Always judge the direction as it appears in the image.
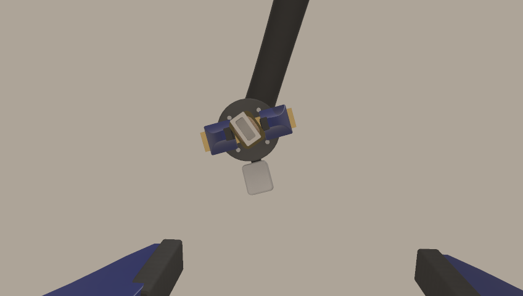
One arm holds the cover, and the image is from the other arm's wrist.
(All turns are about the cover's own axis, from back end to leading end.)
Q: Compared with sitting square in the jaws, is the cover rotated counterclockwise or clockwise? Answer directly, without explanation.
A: counterclockwise
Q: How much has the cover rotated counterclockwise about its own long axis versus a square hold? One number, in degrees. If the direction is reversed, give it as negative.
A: 20
